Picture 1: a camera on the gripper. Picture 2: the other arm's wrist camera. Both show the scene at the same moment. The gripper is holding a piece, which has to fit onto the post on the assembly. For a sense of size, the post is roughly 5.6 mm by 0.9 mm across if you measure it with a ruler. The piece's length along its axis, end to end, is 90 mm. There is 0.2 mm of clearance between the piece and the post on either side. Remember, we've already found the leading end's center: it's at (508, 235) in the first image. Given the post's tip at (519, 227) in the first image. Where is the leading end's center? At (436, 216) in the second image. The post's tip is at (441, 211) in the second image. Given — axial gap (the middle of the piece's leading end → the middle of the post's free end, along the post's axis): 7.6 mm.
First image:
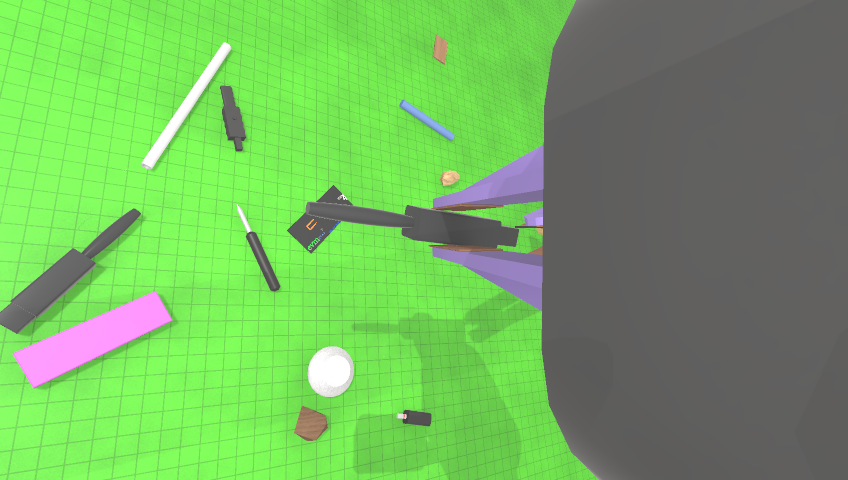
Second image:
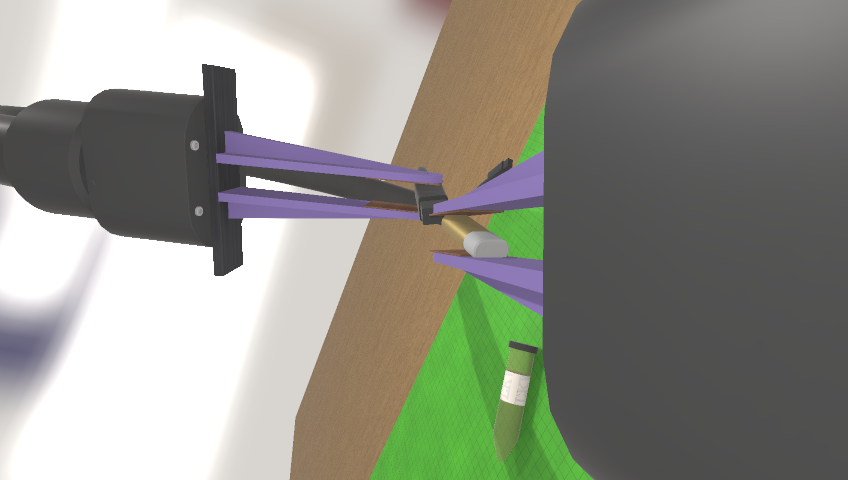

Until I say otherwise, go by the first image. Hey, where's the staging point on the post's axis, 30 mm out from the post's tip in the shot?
(473, 226)

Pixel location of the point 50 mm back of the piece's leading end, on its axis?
(411, 222)

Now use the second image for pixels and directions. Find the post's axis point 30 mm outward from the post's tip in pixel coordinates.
(424, 198)

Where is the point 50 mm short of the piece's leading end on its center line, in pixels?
(426, 186)

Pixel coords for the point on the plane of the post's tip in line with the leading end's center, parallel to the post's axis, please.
(440, 220)

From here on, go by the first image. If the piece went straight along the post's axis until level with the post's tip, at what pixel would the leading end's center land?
(519, 235)

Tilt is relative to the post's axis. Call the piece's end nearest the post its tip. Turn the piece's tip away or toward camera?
away

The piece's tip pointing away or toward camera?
toward

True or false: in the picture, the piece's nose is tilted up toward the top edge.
False

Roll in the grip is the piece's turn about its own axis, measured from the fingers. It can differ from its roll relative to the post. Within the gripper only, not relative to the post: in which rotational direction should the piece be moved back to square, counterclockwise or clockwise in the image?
Counterclockwise

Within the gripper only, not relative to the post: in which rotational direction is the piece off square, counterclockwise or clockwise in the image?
Clockwise

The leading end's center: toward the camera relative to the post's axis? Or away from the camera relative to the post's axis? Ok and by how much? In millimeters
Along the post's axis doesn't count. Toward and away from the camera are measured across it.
0 mm

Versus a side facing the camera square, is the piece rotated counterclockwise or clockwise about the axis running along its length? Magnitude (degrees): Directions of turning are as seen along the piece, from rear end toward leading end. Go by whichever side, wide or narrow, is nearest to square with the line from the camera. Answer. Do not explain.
clockwise, 5°

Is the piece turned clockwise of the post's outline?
Yes.

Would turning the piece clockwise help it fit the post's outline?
No.
